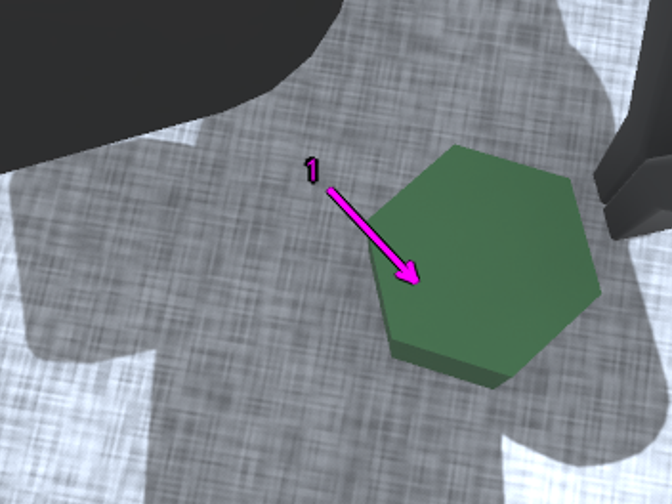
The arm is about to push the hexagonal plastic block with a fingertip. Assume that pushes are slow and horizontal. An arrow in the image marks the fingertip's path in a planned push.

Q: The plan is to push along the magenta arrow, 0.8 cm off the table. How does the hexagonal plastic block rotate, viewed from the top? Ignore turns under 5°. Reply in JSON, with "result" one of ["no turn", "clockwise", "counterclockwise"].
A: {"result": "counterclockwise"}
